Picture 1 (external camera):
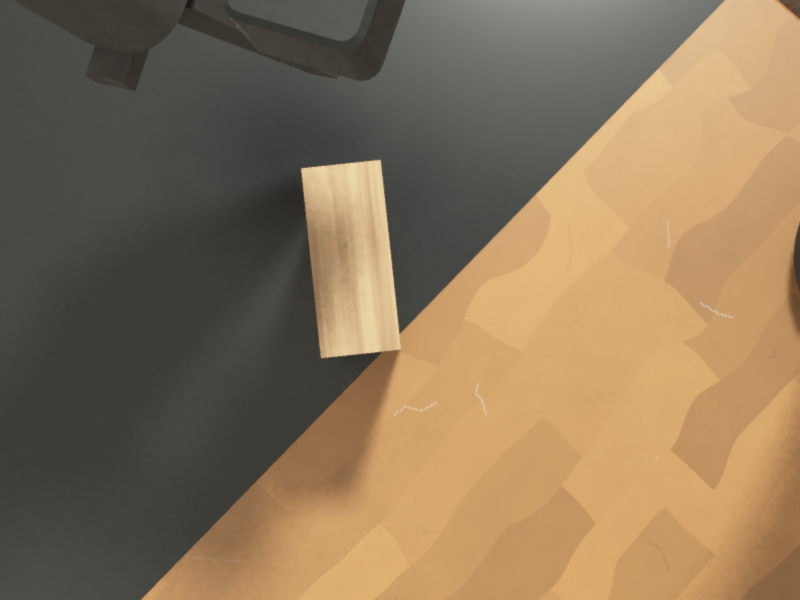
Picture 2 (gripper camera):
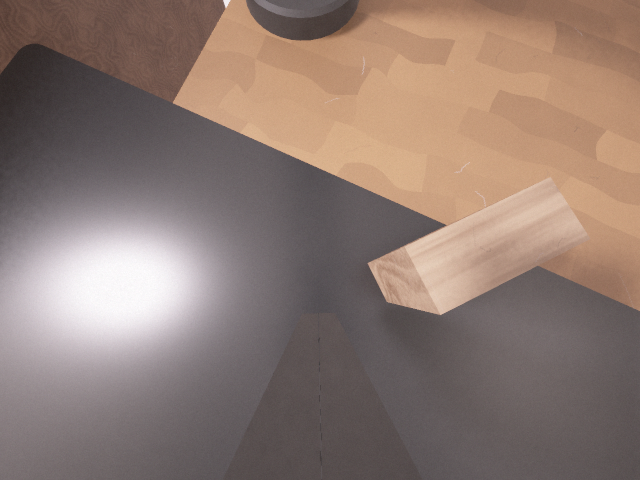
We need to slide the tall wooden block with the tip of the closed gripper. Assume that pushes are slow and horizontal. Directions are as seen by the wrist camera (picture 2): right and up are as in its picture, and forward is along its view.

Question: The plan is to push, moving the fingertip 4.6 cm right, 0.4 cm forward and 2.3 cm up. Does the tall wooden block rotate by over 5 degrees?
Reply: No

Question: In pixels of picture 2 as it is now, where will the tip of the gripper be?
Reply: [424, 267]

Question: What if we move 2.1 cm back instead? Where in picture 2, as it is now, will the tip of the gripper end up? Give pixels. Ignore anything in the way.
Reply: [318, 342]
